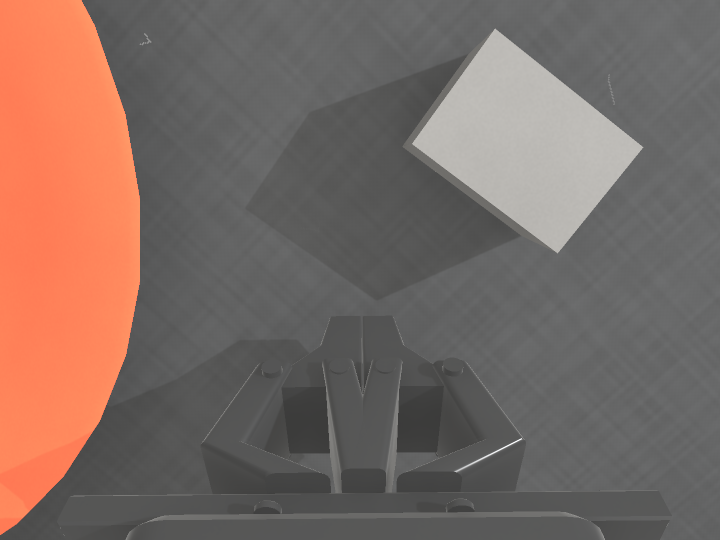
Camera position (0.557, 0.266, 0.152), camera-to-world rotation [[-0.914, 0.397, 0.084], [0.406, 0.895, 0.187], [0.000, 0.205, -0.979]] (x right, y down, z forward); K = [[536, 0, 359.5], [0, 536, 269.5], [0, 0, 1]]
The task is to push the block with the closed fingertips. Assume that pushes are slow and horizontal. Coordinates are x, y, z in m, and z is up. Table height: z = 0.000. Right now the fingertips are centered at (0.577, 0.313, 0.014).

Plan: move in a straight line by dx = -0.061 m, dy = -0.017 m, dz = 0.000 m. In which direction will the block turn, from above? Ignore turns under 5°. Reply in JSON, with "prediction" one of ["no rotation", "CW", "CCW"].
{"prediction": "CCW"}

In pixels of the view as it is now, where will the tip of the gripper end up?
(551, 200)

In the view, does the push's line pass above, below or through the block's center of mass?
Below it
